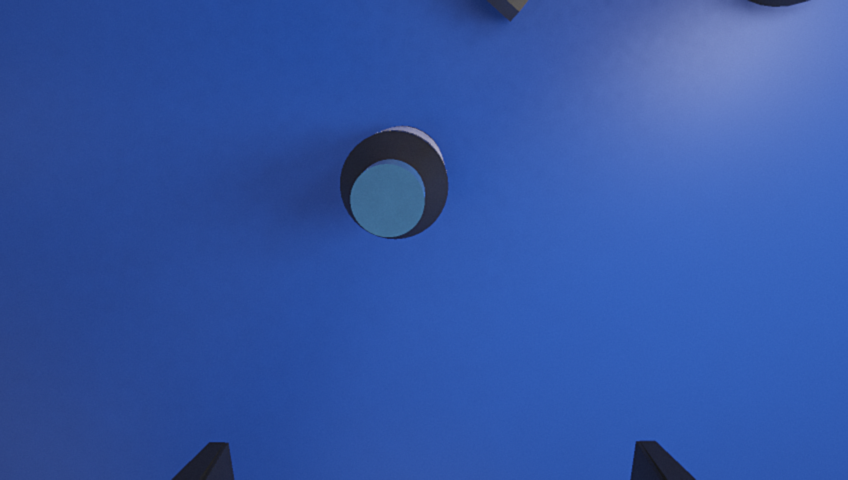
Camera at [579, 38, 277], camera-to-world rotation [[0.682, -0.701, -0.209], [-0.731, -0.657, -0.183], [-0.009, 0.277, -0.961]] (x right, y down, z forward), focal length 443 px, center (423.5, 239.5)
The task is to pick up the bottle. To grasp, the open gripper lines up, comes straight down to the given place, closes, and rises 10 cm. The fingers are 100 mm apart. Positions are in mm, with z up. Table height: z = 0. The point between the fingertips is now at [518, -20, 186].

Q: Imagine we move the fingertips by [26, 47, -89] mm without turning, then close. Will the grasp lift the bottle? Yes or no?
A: Yes
